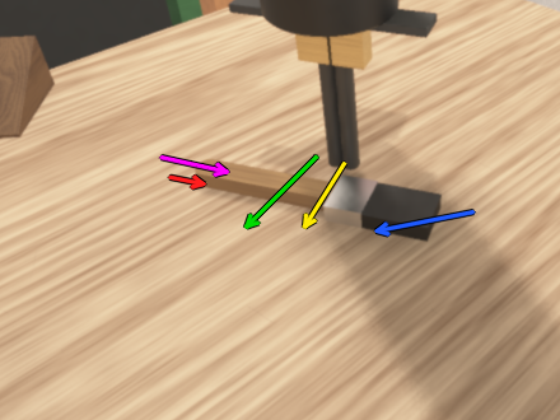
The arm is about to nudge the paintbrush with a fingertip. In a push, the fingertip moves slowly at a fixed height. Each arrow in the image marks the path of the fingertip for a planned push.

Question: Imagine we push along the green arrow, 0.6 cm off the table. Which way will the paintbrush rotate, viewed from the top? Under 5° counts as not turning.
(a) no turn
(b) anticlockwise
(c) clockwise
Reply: b
